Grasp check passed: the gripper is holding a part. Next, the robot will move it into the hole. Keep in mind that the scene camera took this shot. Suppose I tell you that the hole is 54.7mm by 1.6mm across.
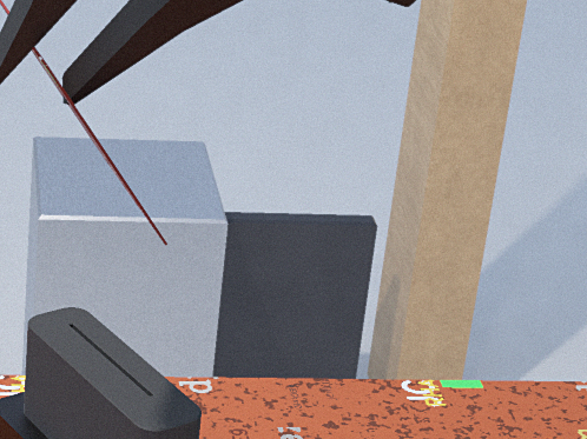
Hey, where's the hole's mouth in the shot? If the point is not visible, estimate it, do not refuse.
[110, 358]
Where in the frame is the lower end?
[136, 202]
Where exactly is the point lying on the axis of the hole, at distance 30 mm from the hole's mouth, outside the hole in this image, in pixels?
[115, 285]
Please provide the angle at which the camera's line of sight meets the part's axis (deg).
50 deg
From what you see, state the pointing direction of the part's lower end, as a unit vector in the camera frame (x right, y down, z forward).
[0.40, 0.65, 0.64]
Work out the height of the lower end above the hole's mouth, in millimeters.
66.2 mm
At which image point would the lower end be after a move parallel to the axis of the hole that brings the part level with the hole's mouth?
[123, 368]
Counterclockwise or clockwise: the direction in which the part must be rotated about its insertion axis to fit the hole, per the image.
counterclockwise
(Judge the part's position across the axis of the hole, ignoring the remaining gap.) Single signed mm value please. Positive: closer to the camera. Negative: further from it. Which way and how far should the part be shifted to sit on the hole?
-6.6
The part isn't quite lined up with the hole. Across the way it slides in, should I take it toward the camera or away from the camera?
away
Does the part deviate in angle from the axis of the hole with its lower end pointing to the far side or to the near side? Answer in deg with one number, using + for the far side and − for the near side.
21
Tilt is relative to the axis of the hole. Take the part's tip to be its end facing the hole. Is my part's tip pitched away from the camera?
Yes.
